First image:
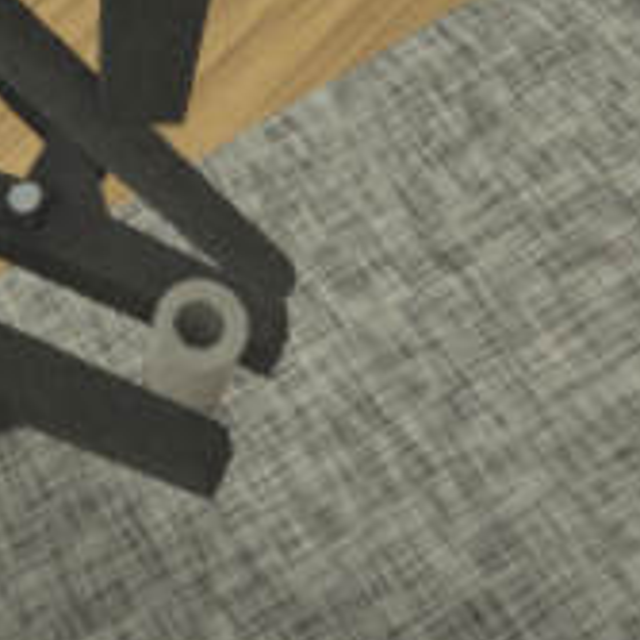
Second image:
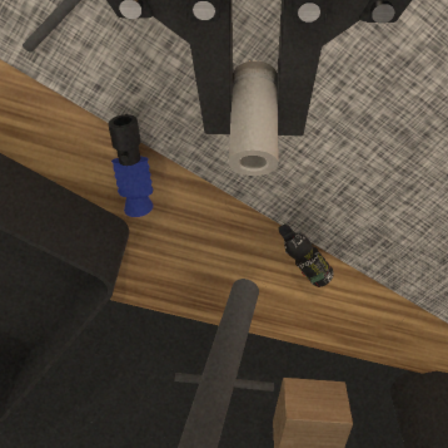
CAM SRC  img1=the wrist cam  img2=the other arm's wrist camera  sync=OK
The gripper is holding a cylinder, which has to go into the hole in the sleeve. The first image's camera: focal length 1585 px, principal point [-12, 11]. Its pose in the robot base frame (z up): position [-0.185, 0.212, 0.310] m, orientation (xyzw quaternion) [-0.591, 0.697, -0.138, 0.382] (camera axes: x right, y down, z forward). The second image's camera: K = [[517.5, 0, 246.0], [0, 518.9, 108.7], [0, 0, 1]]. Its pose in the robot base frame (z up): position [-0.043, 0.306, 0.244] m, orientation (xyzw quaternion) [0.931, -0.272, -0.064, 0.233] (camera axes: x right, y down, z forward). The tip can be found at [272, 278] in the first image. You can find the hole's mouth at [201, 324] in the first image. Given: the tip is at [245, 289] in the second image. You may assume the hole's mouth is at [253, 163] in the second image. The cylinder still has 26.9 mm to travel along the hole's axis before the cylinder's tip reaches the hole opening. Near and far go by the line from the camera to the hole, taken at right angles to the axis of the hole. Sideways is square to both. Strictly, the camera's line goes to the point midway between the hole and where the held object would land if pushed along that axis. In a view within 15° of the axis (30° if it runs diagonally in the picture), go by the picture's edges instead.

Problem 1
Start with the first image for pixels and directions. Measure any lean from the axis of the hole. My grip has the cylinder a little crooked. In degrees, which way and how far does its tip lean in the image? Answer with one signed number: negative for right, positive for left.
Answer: -28°
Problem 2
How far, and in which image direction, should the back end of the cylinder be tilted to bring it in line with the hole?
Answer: 28° to the right
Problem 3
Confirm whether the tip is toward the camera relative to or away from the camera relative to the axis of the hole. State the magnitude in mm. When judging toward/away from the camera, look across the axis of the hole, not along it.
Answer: 2 mm toward
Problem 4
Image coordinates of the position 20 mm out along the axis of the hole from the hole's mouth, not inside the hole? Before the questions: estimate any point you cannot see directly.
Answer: [220, 267]
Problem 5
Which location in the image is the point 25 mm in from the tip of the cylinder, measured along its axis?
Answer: [174, 189]
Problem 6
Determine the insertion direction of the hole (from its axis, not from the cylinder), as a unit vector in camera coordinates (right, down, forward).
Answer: [0.01, 0.49, 0.87]
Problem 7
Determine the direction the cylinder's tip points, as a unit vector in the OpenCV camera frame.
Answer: [0.50, 0.46, 0.73]
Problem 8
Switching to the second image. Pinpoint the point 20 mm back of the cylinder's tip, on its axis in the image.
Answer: [220, 372]
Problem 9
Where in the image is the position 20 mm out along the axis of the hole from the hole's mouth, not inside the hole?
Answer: [251, 247]
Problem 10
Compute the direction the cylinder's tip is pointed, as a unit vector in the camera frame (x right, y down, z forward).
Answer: [0.22, -0.42, 0.88]
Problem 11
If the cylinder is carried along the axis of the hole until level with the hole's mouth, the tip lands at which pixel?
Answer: [248, 175]
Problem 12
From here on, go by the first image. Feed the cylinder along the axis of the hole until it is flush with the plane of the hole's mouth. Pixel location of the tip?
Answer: [240, 353]
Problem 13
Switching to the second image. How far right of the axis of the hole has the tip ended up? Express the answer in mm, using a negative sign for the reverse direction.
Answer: -1
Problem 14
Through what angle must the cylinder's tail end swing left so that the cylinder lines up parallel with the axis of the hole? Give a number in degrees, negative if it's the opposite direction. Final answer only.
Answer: -12
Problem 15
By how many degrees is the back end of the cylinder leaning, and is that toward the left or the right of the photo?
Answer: 12°, toward the left.
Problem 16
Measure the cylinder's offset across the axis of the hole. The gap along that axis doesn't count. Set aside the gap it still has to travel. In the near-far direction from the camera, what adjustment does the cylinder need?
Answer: Move it nearer the camera.
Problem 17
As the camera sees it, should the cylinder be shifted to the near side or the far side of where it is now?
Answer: the near side
